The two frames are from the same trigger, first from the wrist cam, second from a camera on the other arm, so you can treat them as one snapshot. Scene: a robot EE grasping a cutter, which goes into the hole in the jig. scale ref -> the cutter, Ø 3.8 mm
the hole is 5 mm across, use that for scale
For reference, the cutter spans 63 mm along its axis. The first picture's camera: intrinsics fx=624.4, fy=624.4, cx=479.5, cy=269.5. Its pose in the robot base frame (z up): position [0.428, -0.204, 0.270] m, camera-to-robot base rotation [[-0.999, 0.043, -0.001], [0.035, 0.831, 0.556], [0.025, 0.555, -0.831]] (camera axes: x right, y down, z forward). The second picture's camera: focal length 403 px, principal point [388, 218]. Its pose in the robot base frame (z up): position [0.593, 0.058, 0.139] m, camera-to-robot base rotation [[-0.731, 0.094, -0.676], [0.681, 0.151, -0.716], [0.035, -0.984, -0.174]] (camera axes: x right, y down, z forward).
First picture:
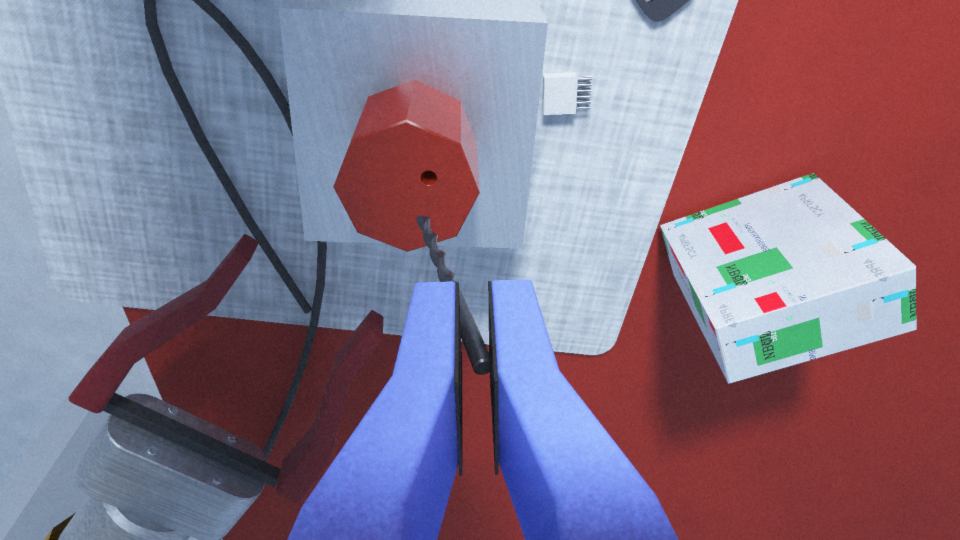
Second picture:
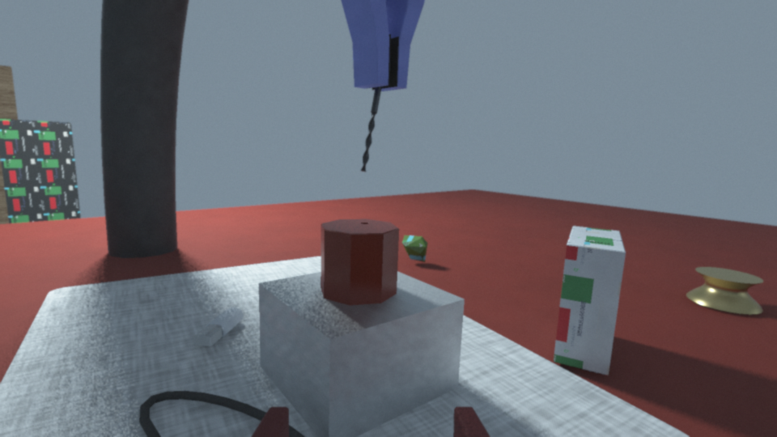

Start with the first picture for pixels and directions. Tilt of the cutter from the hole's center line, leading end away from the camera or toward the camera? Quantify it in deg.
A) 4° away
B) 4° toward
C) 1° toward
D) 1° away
A

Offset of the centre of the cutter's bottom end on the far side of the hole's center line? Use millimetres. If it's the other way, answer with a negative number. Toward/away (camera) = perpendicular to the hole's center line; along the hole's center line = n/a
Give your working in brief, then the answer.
The first picture: leading end at [423, 218], hole at [428, 178]
The second picture: leading end at [363, 171], hole at [364, 223]
Let g be the gap along the axis, d the offset away from the first picture's camera, and s the offset to the right in the first picture
s ≈ -0.4 mm
In the first picture it looks 10.7 mm out along the axis: 0.43 g + 0.9 d = 10.7
In the second picture it looks 30.2 mm out along the axis: 0.98 g - 0.16 d + 0.09 s = 30.2
Solving: g = 30.4 mm, d = -2.6 mm
Answer: -2.6

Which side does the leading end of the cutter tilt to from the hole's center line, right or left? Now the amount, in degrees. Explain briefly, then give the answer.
Leading end at [423, 218]
50 mm back along its center line: [467, 327]
If it were straight, that would be at [410, 341]
The difference has a component of 55.2 px right
At about 5.04 px/mm, that's 55.2 / 5.04 = 11.0 mm
Its back end leans asin(11.0 / 50) = 13° that way, so its leading end points left
Answer: Left, 13°

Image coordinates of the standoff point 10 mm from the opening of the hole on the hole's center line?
[427, 192]

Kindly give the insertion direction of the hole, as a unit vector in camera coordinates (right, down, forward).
[-0.02, -0.56, 0.83]

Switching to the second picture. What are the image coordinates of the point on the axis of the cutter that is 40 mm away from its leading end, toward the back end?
[375, 104]

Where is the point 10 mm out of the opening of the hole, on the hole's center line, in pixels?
[365, 206]

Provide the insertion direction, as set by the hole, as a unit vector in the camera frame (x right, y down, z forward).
[-0.03, 0.98, 0.17]

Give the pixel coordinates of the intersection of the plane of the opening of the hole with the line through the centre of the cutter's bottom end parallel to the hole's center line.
[362, 222]

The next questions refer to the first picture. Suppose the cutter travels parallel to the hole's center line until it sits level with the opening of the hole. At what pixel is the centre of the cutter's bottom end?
[428, 170]
